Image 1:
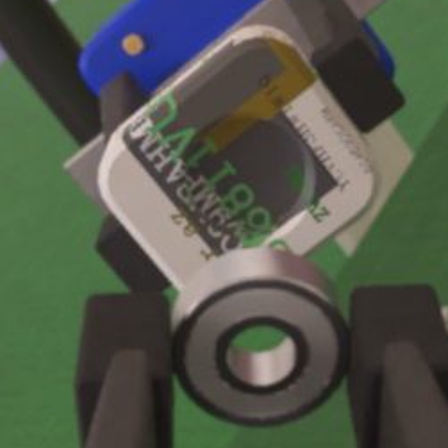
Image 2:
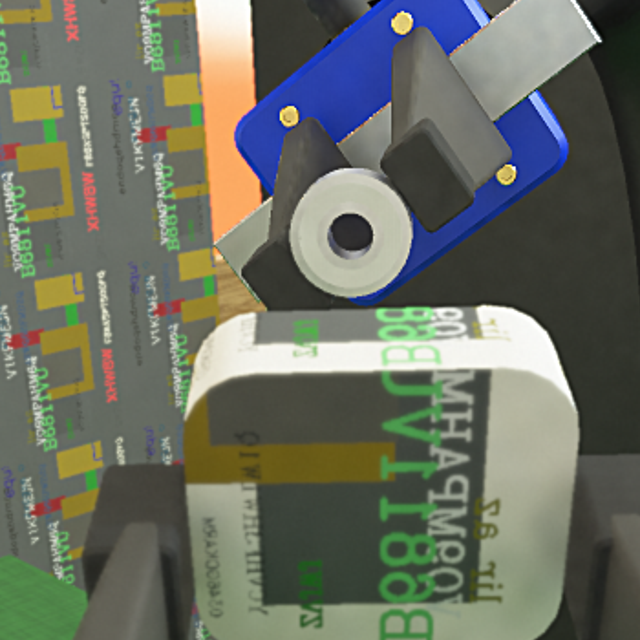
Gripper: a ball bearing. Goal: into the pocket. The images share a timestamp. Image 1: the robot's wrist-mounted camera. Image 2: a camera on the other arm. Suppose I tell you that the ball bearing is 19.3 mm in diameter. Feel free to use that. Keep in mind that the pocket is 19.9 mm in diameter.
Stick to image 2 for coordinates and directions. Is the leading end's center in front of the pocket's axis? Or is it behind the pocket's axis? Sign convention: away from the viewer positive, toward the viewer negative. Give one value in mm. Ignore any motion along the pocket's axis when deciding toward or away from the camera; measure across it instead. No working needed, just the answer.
0.0

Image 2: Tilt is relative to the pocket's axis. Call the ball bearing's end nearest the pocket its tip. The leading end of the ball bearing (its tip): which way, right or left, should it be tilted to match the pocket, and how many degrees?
Right, 5.0°

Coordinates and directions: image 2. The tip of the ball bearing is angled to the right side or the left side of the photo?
It is angled to the left side.

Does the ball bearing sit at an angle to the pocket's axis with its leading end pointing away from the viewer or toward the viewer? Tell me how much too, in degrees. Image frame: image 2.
Toward, 9.5 degrees

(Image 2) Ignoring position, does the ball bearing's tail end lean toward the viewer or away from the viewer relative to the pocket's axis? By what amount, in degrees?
Away, 9.5 degrees
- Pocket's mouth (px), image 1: [246, 180]
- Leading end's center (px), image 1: [258, 325]
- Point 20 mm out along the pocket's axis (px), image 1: [249, 212]
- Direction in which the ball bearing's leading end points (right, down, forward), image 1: [0.00, -0.57, 0.82]
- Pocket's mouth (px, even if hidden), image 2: [362, 451]
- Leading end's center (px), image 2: [350, 236]
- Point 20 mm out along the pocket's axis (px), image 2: [358, 373]
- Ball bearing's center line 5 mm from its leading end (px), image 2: [352, 230]
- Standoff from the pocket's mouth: 69.3 mm
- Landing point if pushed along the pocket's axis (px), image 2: [362, 451]
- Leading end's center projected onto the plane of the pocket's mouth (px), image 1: [246, 180]

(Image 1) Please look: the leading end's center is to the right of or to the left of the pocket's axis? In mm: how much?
0.0 mm

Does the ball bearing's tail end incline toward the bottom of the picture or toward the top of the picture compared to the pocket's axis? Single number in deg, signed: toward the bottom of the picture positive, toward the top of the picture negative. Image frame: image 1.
10.6

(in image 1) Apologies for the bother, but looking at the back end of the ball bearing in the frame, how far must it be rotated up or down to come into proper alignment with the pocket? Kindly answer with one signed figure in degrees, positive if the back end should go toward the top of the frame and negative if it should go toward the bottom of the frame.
+10.6°
